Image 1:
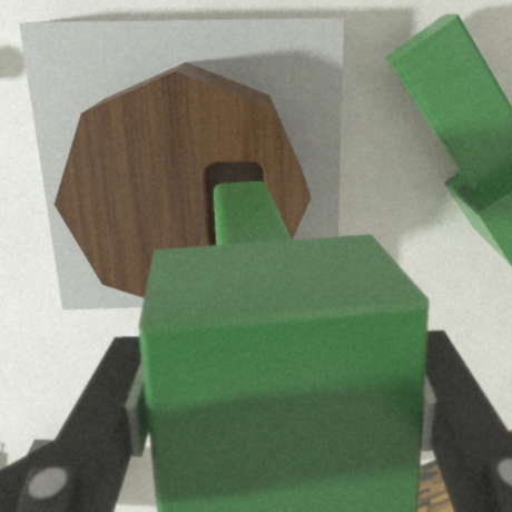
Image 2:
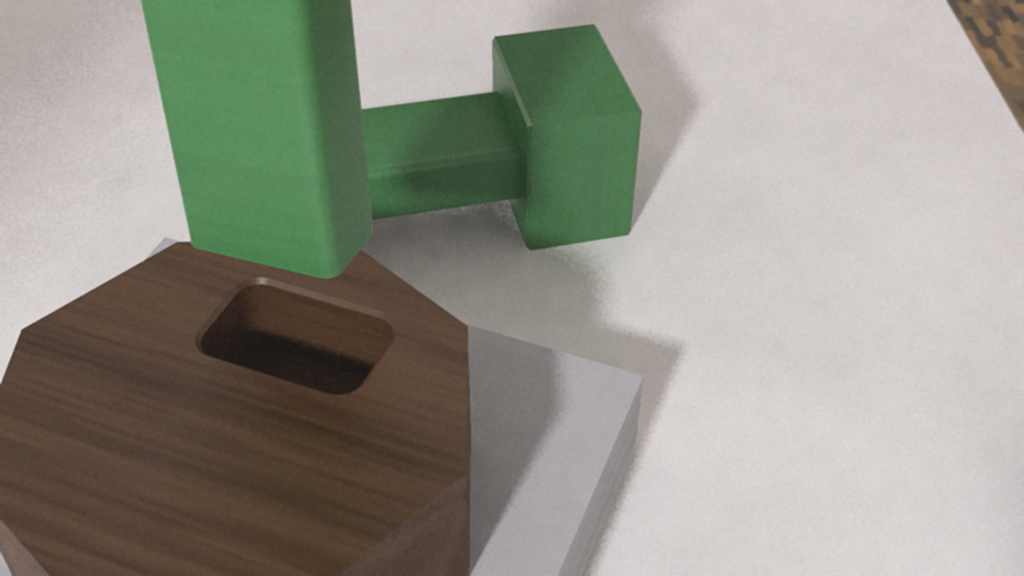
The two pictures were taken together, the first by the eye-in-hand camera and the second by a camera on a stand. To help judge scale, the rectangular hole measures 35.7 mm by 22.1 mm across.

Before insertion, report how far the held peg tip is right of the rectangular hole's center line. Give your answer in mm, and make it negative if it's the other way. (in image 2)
0.4
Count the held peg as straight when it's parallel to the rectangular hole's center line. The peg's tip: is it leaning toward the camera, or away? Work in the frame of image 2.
toward
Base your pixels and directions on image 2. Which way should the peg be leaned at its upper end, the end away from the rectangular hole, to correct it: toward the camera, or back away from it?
Toward the camera
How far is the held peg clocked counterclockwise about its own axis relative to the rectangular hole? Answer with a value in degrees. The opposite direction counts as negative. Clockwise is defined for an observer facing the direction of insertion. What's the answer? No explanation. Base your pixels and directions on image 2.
0.5
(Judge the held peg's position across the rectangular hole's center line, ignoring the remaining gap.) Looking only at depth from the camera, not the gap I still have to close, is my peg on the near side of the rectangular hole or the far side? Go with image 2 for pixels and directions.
It's on the far side.
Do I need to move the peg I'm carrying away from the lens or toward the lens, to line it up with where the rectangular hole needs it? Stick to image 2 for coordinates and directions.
I need to move it toward the lens.
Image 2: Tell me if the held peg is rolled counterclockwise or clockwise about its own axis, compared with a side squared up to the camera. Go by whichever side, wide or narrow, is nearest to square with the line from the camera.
clockwise
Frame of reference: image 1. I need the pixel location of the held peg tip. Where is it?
(242, 227)
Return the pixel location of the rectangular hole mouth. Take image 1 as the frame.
(235, 207)
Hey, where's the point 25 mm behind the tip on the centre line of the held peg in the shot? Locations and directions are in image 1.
(248, 254)
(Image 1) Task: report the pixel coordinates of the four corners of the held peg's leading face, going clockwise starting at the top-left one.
(212, 183), (267, 180), (269, 267), (217, 271)
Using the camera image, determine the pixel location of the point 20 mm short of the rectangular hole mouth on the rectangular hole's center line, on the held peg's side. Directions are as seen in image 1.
(234, 227)
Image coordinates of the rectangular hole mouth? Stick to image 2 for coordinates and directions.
(296, 333)
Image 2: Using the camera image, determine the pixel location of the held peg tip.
(282, 236)
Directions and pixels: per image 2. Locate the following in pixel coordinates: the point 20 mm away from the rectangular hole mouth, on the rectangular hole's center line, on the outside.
(284, 260)
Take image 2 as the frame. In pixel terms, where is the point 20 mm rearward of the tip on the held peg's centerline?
(268, 145)
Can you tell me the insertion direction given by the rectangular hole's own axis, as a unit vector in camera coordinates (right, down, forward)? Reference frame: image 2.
[-0.01, 0.73, 0.69]
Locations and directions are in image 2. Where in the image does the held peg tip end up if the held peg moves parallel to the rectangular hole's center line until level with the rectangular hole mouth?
(296, 322)
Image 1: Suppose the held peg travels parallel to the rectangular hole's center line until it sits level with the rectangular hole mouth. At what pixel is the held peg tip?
(243, 203)
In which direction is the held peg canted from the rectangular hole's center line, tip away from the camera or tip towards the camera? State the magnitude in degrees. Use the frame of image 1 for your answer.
3.6° away
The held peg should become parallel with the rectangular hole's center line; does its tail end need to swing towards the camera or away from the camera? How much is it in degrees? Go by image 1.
3.6° away
